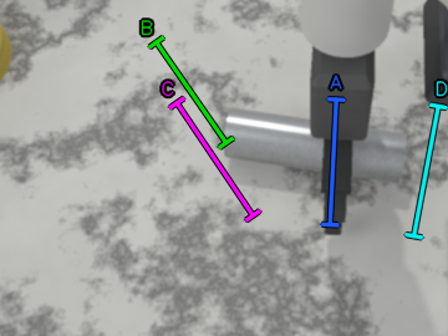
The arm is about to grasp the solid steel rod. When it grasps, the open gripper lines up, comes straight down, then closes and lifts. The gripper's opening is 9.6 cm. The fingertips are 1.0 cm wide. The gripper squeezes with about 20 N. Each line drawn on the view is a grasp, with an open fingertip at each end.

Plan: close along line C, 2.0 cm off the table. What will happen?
The fingers miss it, and close on air.
